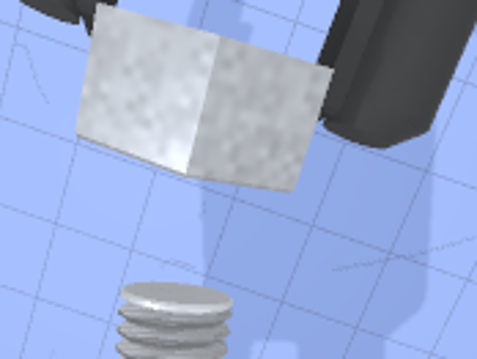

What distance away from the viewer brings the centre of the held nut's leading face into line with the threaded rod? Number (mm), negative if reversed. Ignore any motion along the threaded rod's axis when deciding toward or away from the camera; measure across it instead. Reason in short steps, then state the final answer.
Leading end at (185, 156), threaded rod at (177, 292)
Gap along the axis ≈ 11.0 mm
Pushed straight on, it lands at (171, 296)
Its miss has a component of 4.2 px toward the viewer
Scale that way ≈ 2.34 px/mm
Offset = 4.2 / 2.34 = 1.8 mm
So: 1.8
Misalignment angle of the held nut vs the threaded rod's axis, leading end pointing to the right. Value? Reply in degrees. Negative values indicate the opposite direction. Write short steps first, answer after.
Leading end at (185, 156)
10 mm back along its center line: (221, 13)
If it were straight, that would be at (199, 12)
The difference has a component of 21.3 px to the right
At about 13.95 px/mm, that's 21.3 / 13.95 = 1.5 mm
Its tail end leans asin(1.5 / 10) = 9° that way, so its leading end points to the left
So: -9
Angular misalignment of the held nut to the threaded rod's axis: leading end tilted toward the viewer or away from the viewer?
Away
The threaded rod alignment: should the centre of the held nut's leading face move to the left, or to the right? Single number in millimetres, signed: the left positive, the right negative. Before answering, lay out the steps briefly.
Leading end at (185, 156), threaded rod at (177, 292)
Gap along the axis ≈ 11.0 mm
Pushed straight on, it lands at (171, 296)
Its miss has a component of 4.9 px to the left
Scale that way ≈ 11.96 px/mm
Offset = 4.9 / 11.96 = 0.4 mm
So: -0.4
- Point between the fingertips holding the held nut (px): (204, 73)
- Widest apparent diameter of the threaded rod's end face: 113 px
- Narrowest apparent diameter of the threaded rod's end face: 22 px
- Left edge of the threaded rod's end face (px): (121, 286)
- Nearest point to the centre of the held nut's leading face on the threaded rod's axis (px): (190, 157)
